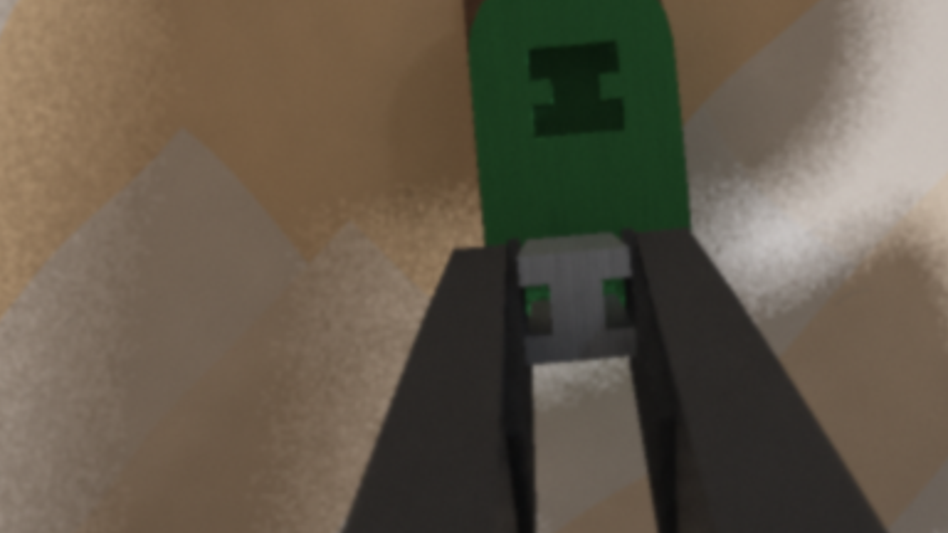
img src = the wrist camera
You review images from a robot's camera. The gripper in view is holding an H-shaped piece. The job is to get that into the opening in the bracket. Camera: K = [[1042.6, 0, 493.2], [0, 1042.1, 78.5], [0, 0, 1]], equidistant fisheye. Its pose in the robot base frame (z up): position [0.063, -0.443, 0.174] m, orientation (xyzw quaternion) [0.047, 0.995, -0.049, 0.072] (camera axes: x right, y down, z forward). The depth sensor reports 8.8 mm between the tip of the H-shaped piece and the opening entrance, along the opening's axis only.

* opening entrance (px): [575, 89]
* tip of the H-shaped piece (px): [571, 278]
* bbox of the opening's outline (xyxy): [527, 41, 623, 137]
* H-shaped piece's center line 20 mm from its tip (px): [574, 292]
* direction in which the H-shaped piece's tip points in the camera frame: [0.06, 0.10, 0.99]
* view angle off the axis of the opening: 5°
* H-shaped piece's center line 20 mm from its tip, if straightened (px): [575, 293]
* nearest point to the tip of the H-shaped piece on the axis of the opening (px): [577, 83]
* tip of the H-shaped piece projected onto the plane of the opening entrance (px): [570, 272]

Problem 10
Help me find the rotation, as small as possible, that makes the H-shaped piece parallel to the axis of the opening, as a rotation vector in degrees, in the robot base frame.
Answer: [0, 0, 0]

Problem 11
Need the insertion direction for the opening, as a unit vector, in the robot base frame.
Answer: [0.09, 0.00, -1.00]

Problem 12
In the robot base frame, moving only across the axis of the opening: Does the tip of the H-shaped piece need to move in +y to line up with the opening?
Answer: no

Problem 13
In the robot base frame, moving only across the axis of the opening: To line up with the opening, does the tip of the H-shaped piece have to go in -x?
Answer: yes

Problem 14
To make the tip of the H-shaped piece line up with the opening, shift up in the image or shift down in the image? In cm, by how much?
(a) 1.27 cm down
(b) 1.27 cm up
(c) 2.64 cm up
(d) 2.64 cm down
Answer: c

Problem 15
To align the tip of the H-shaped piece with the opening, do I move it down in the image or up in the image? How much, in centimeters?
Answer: 2.64 cm up

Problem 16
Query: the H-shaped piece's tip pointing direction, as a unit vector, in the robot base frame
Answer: [0.09, 0.00, -1.00]

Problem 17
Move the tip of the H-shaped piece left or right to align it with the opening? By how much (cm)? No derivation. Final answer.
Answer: 0.08 cm right

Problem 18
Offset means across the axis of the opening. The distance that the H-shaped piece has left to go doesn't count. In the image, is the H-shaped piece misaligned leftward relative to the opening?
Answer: Yes
